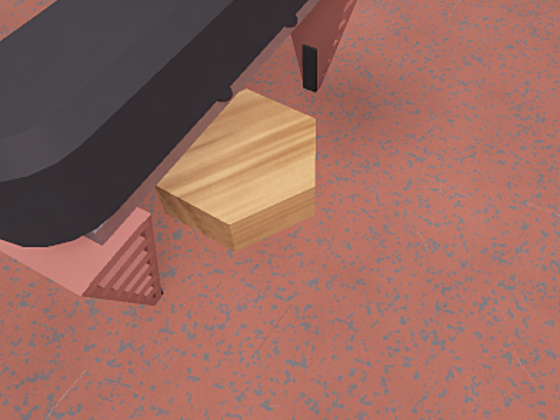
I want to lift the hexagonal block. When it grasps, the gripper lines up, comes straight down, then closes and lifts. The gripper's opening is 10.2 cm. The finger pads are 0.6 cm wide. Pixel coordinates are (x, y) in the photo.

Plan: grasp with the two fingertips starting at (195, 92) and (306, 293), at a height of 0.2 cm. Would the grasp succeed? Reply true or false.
true
